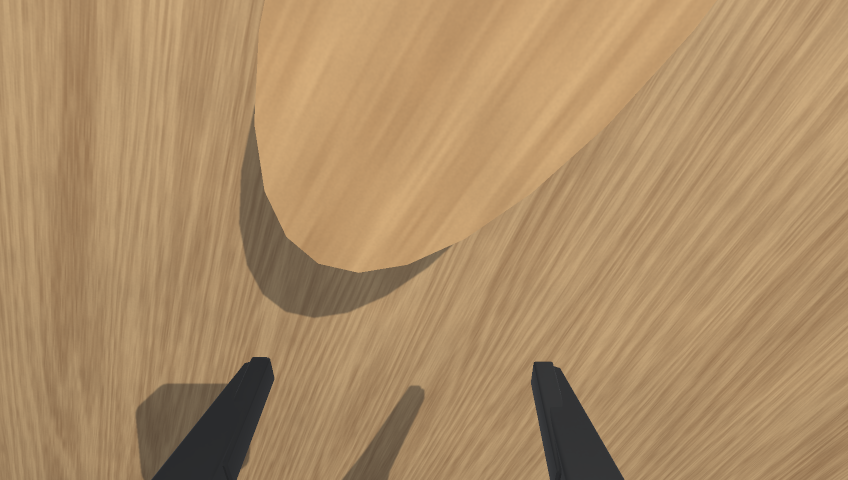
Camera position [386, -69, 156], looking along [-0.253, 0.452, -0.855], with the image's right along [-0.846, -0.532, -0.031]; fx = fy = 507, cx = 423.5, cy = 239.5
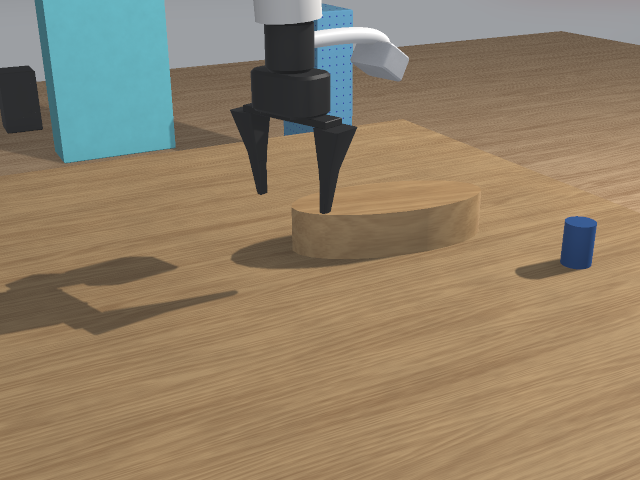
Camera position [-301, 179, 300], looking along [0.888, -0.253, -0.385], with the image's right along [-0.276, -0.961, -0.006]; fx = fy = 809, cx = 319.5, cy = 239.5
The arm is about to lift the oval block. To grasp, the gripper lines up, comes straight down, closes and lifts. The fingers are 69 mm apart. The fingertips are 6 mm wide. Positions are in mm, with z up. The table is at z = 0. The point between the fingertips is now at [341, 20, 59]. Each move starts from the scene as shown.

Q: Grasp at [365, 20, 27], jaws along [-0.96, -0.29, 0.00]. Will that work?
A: No

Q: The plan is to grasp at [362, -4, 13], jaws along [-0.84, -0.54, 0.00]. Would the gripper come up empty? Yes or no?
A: Yes

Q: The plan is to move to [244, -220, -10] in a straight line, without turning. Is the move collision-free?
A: No.

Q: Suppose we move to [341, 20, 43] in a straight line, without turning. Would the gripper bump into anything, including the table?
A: No
